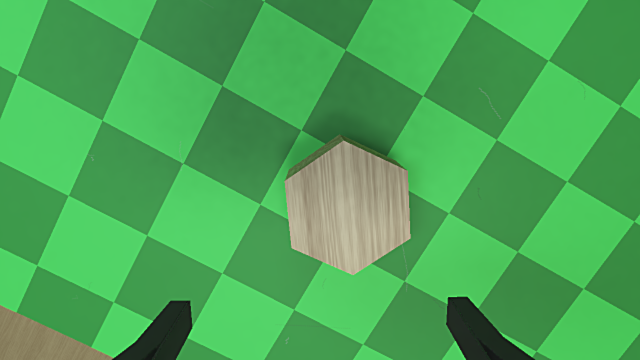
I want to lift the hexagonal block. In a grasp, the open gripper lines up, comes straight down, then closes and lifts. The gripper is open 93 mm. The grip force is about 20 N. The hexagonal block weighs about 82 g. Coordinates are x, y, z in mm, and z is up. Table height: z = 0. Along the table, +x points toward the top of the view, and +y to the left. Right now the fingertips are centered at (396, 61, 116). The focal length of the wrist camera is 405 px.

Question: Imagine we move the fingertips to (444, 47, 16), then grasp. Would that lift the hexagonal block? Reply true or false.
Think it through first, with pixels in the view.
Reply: Open fingertips: (263, 146) and (423, 144)
Their height above the table: 16 mm
Way in: clear.
The fingers overlap it by 19 mm from their tips.
They meet a corner or a slope.
That's too steep for friction to hold.
Answer: false

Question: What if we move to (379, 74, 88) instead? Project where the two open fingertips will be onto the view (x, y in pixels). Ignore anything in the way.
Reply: (185, 315) and (396, 312)

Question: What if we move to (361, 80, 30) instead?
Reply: (208, 289) and (365, 287)

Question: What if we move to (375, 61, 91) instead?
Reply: (212, 324) and (425, 321)
